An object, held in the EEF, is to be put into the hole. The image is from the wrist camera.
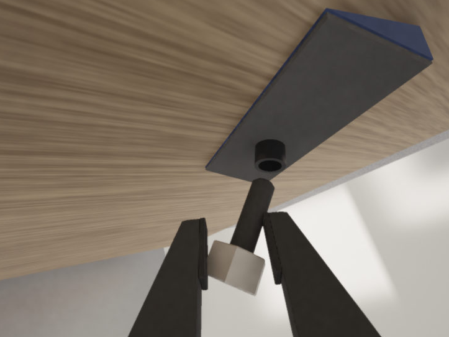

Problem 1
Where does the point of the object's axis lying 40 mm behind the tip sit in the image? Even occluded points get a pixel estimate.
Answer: (233, 272)

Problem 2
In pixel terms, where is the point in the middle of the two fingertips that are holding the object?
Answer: (234, 221)

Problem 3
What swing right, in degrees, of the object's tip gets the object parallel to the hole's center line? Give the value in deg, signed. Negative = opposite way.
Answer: -17

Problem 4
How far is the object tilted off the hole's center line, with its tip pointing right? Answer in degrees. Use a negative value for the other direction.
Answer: 17

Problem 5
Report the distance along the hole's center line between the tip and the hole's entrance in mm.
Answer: 7.2 mm

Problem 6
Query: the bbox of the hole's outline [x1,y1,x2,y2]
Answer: [258, 160, 281, 171]

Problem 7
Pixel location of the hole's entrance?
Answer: (270, 166)

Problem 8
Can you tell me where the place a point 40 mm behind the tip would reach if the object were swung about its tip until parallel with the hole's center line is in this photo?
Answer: (263, 279)

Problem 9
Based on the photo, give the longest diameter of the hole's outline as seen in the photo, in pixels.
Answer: 24 px

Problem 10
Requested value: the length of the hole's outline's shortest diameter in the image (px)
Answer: 11 px

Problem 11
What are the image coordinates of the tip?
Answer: (264, 181)

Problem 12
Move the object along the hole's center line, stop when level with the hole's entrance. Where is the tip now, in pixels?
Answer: (264, 167)
